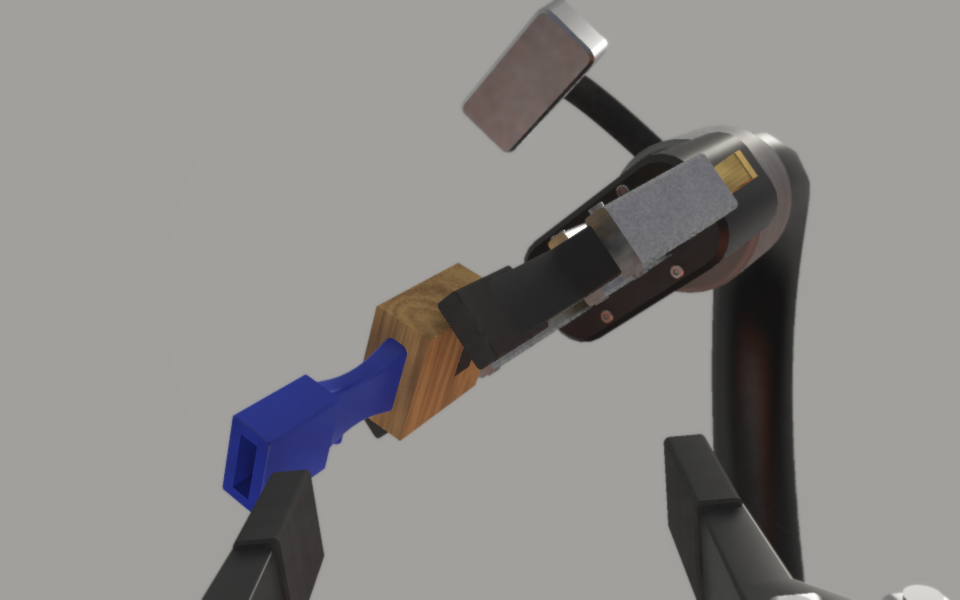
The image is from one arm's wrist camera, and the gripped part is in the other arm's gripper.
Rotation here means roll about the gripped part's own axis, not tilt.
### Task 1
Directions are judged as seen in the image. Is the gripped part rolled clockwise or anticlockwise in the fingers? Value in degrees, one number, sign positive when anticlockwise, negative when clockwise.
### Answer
29

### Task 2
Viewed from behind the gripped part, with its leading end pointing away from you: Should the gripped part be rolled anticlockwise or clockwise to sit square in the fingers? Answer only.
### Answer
anticlockwise

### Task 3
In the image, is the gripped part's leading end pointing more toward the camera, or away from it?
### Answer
toward
